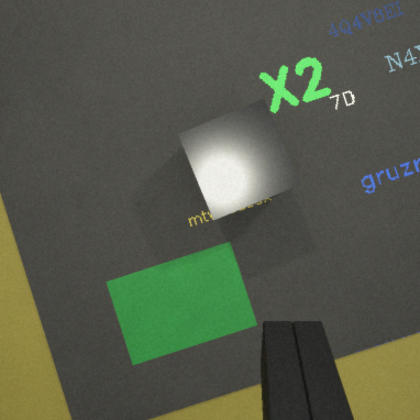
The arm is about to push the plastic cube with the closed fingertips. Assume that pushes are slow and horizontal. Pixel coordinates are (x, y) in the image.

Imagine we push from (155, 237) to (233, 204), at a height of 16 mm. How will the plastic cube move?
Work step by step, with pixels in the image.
In the image, it goes mostly right.
The center of mass is at (236, 161).
The push's line passes below the center of mass.
Pushing right, below the center of mass, turns it counterclockwise.
Answer: It slides, and turns counterclockwise by about 30° (seen from above).
